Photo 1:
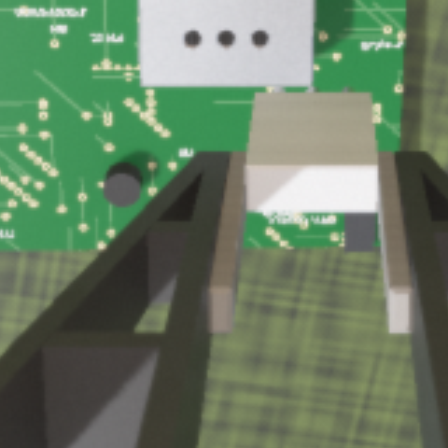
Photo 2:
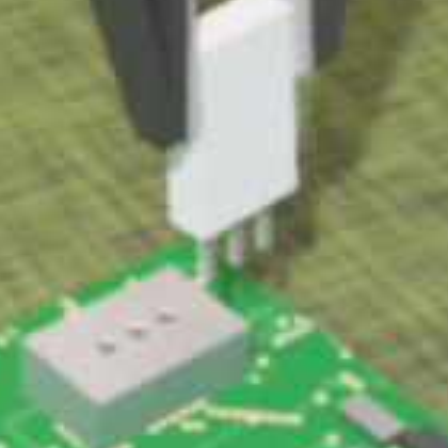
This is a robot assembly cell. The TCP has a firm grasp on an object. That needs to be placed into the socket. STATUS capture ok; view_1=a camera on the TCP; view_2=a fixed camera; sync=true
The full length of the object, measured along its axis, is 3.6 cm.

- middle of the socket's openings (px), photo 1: (226, 39)
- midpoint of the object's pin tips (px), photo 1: (313, 92)
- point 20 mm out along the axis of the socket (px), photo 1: (226, 96)
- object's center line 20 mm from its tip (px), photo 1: (312, 141)
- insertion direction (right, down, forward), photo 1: [-0.06, -0.34, 0.94]
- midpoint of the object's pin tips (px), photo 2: (236, 259)
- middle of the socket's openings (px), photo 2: (136, 330)
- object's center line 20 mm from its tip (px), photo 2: (230, 132)
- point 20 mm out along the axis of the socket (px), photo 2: (145, 211)
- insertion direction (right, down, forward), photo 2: [0.00, 0.75, 0.66]
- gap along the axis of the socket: 9.1 mm
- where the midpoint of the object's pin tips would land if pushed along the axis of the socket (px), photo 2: (230, 312)
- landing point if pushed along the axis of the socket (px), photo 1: (309, 66)

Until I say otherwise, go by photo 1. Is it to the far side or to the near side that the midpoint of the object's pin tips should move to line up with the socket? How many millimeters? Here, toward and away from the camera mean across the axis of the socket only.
5.5 mm to the near side

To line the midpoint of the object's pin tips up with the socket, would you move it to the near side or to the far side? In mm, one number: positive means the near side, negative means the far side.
5.5

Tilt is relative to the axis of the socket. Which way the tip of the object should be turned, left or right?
It should be turned to the left.

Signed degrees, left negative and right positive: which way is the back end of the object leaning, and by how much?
-3.1°

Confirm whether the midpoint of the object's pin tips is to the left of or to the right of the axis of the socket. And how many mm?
12.3 mm right

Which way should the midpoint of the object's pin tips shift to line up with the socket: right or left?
left

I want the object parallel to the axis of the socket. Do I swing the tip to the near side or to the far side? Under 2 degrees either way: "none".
near side

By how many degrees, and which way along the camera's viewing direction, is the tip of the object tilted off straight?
6.7° away from the camera

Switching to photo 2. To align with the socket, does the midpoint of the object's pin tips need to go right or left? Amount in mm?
12.3 mm left

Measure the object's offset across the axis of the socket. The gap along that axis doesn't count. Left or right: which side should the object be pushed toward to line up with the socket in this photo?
left
